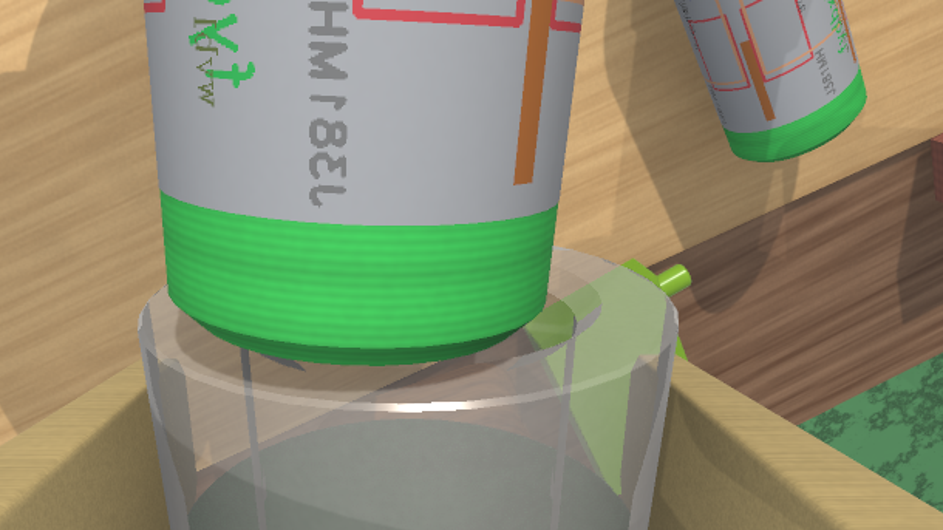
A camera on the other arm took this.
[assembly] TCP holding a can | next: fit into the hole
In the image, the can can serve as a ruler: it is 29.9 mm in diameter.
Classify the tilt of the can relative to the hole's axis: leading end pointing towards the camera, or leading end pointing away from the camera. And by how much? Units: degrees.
Towards, 1°
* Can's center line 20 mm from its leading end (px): (364, 37)
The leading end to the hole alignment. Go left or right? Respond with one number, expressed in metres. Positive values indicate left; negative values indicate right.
-0.0042
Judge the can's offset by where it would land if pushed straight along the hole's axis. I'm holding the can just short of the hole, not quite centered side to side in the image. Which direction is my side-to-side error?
Leftward.
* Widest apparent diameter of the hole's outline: 342 px
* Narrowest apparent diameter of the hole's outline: 107 px
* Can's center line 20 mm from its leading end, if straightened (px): (349, 37)
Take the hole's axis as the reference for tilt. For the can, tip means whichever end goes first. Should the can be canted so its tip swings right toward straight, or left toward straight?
Right
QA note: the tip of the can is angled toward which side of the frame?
Left
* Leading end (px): (358, 308)
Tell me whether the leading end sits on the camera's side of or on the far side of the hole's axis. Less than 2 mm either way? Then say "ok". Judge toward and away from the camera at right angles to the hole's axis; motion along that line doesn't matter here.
Camera's side
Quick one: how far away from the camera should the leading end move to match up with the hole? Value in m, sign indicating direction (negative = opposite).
0.0089
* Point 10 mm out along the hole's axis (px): (405, 183)
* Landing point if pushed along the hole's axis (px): (359, 328)
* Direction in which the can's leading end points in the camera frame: [-0.04, 0.90, 0.43]
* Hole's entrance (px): (406, 294)
